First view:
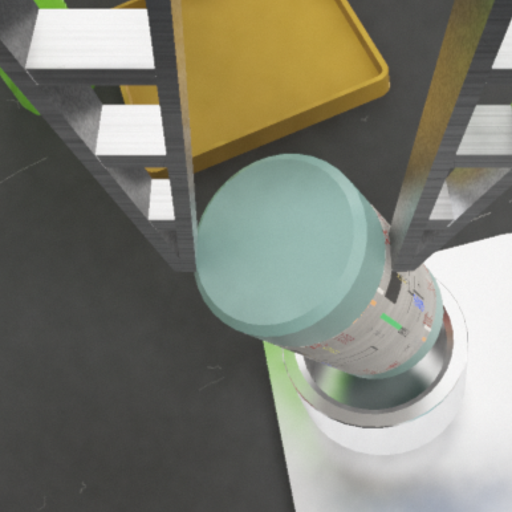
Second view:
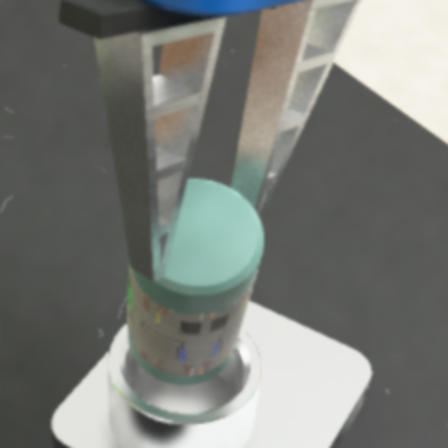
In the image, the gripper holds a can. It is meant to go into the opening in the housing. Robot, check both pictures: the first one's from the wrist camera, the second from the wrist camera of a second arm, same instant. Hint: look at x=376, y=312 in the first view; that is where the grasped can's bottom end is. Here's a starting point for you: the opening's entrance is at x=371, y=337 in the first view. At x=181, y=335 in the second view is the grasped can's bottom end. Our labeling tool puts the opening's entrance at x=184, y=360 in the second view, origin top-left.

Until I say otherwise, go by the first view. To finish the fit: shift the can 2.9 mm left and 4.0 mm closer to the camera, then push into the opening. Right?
Not yet. Tilt the can's upper end 14° right and 11° farther from the camera, pivoting on its lower end. Then make that move, and guide it straight in.

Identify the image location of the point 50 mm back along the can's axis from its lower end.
x=315, y=270

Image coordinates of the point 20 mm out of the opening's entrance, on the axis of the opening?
x=365, y=309

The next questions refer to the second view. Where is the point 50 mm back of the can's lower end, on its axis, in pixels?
x=191, y=271

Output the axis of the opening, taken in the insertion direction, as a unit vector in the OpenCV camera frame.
[-0.01, 0.75, 0.66]

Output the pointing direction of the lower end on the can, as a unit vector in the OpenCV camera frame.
[0.00, 0.51, 0.86]

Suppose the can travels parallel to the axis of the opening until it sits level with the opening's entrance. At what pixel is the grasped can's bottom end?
x=180, y=350

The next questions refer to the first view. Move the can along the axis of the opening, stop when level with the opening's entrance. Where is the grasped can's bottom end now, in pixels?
x=378, y=324
